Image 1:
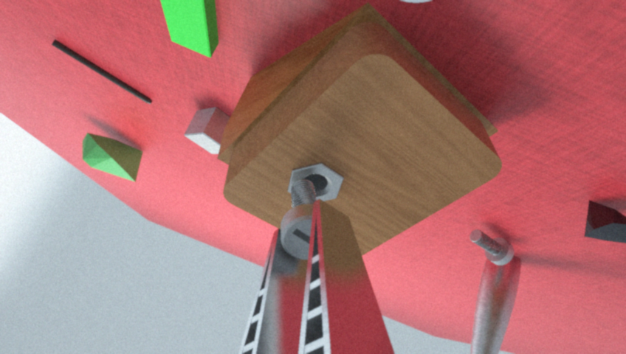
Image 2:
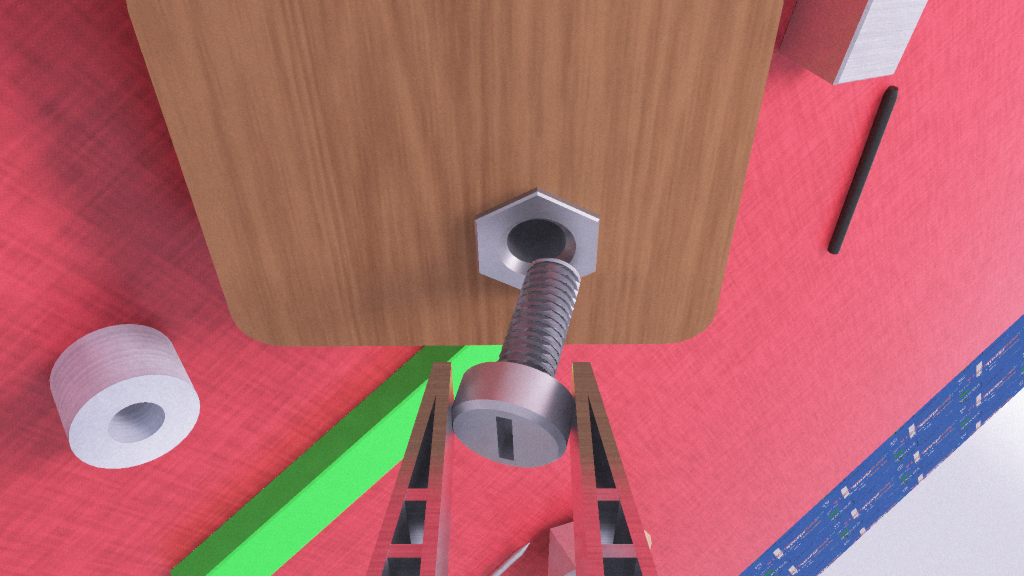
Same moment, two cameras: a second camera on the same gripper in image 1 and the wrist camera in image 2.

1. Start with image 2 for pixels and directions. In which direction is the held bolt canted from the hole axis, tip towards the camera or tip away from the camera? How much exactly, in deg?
Towards, 6 degrees
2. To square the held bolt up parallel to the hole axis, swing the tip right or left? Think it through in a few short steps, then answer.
Tip at (554, 274)
30 mm back along its center line: (511, 417)
If it were straight, that would be at (560, 410)
The difference has a component of 49.7 px left
At about 6.41 px/mm, that's 49.7 / 6.41 = 7.8 mm
Its back end leans asin(7.8 / 30) = 15° that way, so its tip points right
Answer: Left
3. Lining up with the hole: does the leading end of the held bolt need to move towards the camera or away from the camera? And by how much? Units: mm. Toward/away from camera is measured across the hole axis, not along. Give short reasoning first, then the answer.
Image 2: tip at (554, 274), hole at (536, 248)
Image 1: tip at (302, 188), hole at (315, 185)
Let g be the gap along the axis, d the offset away from image 2's camera, and s the offset to the right in image 2
s ≈ 2.9 mm
In image 2 it looks 4.8 mm out along the axis: 0.67 g + 0.74 d - 0.01 s = 4.8
In image 1 it looks 1.3 mm out along the axis: 0.72 g - 0.45 d + 0.53 s = 1.3
Solving: g = 2.4 mm, d = 4.4 mm
Answer: Towards, 4.4 mm
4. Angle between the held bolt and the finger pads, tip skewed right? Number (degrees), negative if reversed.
+15
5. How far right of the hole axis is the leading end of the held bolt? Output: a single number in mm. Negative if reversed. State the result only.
+2.9
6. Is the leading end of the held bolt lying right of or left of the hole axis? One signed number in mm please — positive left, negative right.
-2.9
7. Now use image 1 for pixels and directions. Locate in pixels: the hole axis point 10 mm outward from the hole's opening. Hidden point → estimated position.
(315, 203)
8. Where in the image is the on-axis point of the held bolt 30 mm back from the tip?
(308, 233)
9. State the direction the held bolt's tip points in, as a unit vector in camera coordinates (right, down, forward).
[-0.08, -0.49, 0.87]
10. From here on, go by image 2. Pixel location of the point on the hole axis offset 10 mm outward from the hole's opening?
(537, 288)
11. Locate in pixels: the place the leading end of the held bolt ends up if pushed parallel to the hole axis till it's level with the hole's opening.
(553, 265)
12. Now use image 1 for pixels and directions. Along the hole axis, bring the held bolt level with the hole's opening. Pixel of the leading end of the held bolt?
(302, 184)
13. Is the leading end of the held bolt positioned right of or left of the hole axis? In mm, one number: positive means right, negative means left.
-5.3
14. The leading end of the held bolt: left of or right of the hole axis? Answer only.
Left
